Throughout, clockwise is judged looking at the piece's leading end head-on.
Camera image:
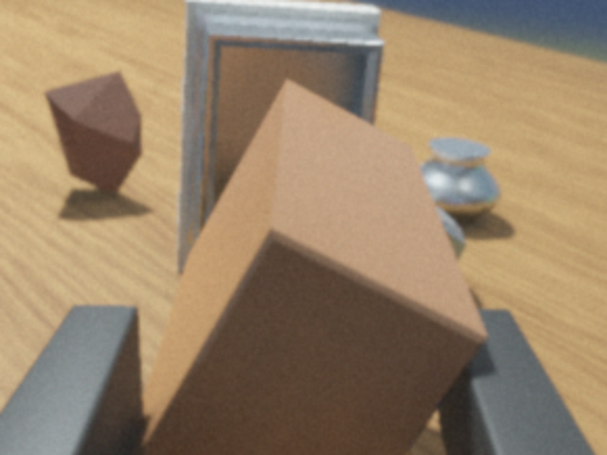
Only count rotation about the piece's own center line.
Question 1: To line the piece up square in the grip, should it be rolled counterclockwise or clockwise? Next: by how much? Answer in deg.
clockwise, 28°
